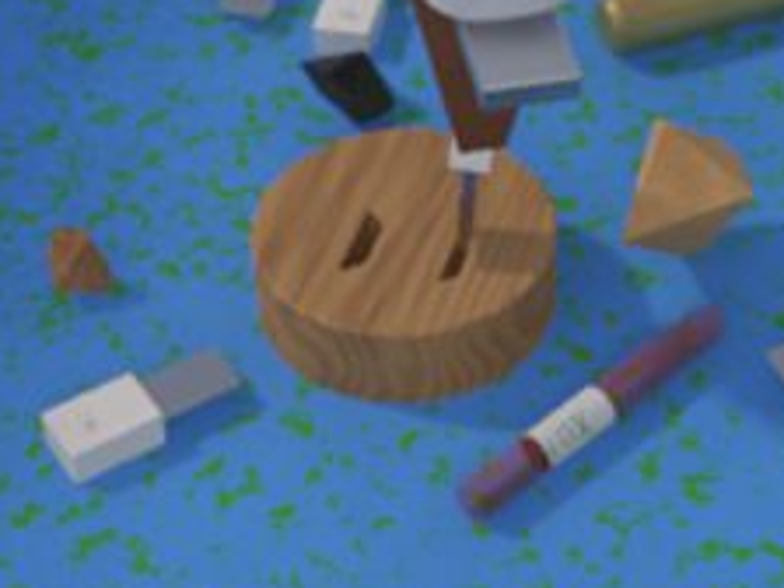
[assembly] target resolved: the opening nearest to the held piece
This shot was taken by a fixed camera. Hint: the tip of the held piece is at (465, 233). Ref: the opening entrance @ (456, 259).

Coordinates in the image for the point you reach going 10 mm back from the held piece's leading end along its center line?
(469, 196)
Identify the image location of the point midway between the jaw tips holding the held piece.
(470, 112)
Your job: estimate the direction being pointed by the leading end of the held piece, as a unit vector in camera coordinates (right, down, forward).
[-0.09, 0.89, 0.44]
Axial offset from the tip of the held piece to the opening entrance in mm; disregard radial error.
3.8 mm
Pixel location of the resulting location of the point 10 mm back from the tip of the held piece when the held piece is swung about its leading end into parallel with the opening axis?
(464, 201)
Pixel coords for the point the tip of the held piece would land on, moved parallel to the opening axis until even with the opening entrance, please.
(465, 245)
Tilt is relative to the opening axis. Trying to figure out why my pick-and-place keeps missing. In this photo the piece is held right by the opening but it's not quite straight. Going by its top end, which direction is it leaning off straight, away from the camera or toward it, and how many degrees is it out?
Away from the camera, 13°
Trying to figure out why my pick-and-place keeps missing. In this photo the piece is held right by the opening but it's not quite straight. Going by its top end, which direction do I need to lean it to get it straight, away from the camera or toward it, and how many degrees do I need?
Toward the camera, 13°
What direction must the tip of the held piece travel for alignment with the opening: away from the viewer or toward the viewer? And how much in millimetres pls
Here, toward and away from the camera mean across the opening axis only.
4.8 mm toward
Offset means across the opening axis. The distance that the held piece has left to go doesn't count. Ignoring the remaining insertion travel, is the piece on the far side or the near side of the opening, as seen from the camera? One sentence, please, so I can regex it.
It is on the far side.
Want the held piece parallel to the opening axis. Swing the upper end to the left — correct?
yes
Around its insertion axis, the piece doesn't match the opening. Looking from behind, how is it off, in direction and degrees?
Counter-clockwise by 9°
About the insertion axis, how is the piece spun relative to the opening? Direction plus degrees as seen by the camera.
CCW 9°
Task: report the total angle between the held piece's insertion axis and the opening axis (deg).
14
